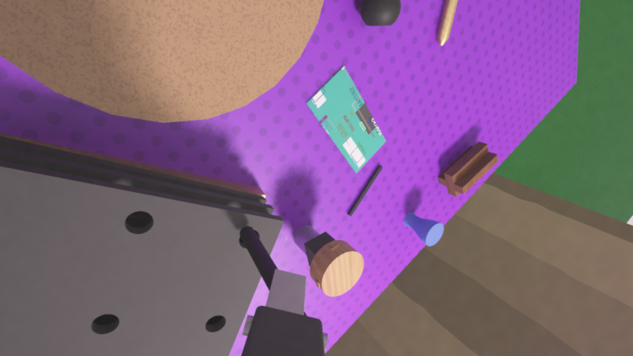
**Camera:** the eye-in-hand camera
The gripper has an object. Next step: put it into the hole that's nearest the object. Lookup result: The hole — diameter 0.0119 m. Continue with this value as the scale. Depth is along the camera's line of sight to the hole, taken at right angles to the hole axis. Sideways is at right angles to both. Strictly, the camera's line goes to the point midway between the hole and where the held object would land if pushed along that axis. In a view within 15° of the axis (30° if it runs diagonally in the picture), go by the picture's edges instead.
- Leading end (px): (246, 232)
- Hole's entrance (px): (249, 239)
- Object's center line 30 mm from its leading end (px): (264, 263)
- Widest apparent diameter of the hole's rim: 22 px
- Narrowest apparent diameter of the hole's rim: 17 px
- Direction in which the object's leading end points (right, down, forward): [-0.45, -0.34, 0.83]
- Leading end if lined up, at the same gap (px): (251, 242)
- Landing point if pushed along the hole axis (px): (244, 228)
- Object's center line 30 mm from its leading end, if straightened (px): (265, 263)
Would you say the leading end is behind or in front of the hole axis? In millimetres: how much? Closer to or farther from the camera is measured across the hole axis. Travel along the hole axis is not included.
In front, 7.5 mm
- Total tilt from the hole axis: 1°
